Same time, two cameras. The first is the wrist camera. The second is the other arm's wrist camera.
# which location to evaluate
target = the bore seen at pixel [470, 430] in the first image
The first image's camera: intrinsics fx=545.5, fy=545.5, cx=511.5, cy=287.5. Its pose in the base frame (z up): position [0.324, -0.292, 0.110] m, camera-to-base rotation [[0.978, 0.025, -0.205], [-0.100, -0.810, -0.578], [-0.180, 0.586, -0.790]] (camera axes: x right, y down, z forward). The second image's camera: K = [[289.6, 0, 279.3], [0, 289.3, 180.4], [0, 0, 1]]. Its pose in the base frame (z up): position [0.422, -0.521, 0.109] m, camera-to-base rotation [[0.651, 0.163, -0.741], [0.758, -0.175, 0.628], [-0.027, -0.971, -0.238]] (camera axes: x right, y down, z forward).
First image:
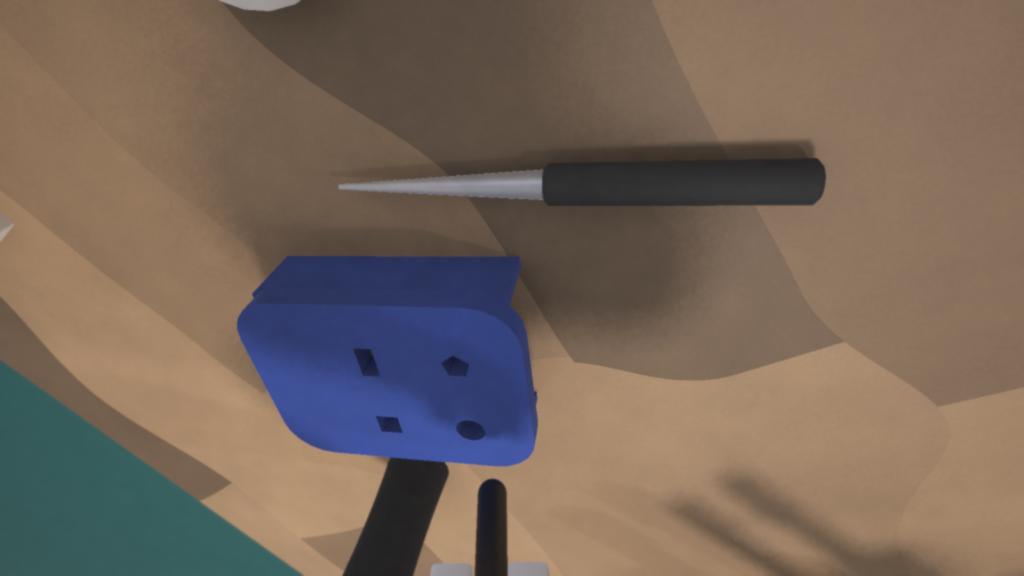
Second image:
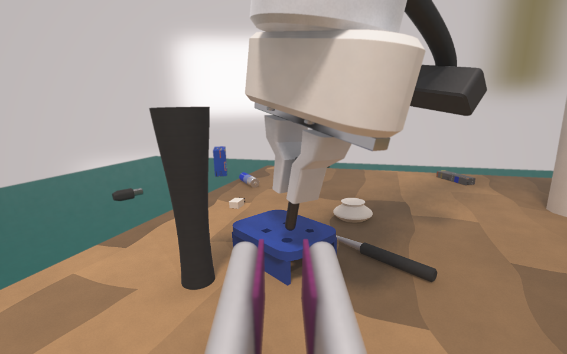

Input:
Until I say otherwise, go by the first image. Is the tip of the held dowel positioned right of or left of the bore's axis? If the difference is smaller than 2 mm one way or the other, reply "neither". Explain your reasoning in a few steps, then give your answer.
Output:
Tip at x=492, y=481, bore at x=470, y=430
Gap along the axis ≈ 11.2 mm
Pushed straight in, it lands at x=501, y=444
Its miss has a component of 33.4 px right
Scale that way ≈ 3.91 px/mm
Offset = 33.4 / 3.91 = 8.5 mm
Answer: right

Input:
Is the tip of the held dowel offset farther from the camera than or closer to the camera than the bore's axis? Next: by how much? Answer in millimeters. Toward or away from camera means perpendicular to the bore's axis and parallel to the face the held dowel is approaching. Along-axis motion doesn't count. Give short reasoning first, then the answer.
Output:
The first image: tip at x=492, y=481, bore at x=470, y=430
The second image: tip at x=289, y=229, bore at x=287, y=240
Let g be the gap along the axis, d the offset away from the first image's camera, and s the offset to the right in the first image
s ≈ 8.5 mm
In the first image it looks 9.9 mm out along the axis: 0.8 g + 0.6 d - 0.02 s = 9.9
In the second image it looks 1.7 mm across the axis (right is positive): -0.91 d + 0.41 s = 1.7
Solving: g = 11.1 mm, d = 2.0 mm
Answer: farther, 2.0 mm

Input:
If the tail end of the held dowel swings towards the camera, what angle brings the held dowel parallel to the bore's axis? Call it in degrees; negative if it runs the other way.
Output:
-5

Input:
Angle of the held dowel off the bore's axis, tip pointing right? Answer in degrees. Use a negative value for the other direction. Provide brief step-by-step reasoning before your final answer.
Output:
Tip at x=492, y=481
20 mm back along its center line: x=491, y=562
If it were straight, that would be at x=472, y=563
The difference has a component of 17.4 px right
At about 4.75 px/mm, that's 17.4 / 4.75 = 3.7 mm
Its tail end leans asin(3.7 / 20) = 11° that way, so its tip points left
Answer: -11
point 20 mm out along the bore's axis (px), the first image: x=449, y=500
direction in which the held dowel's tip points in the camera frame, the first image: [-0.02, -0.55, 0.83]
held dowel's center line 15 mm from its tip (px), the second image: x=292, y=209
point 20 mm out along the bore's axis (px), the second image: x=286, y=212
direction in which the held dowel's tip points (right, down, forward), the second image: [-0.13, 0.92, 0.36]
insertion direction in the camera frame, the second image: [0.03, 0.97, 0.24]
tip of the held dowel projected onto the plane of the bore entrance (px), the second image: x=289, y=245
